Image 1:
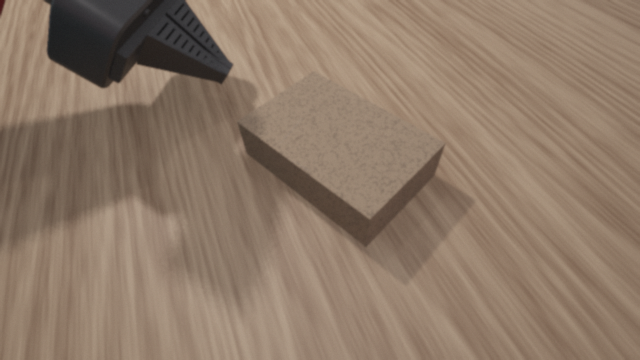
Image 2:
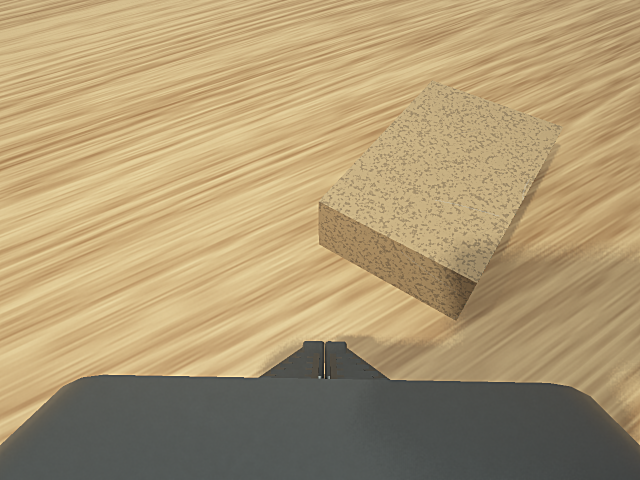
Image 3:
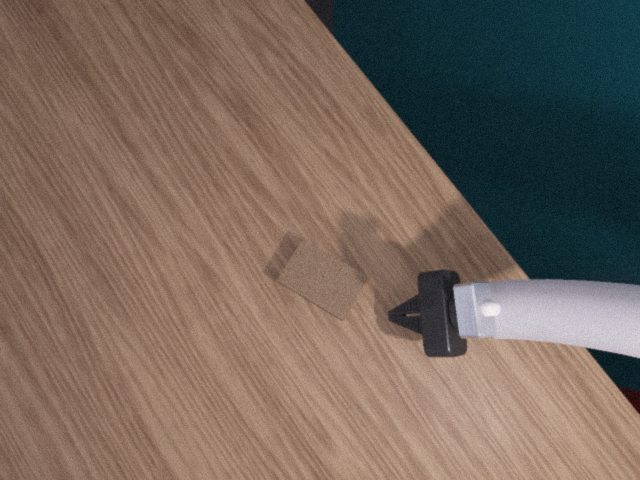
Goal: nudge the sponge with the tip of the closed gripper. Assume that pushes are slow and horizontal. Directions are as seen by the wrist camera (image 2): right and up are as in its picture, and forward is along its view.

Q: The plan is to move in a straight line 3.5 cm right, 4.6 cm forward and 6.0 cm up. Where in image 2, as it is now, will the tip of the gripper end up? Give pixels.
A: (407, 181)

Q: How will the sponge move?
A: It slides, and turns clockwise by about 10° (seen from above).

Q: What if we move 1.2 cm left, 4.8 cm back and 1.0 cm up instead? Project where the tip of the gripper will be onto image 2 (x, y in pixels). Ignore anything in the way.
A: (266, 371)
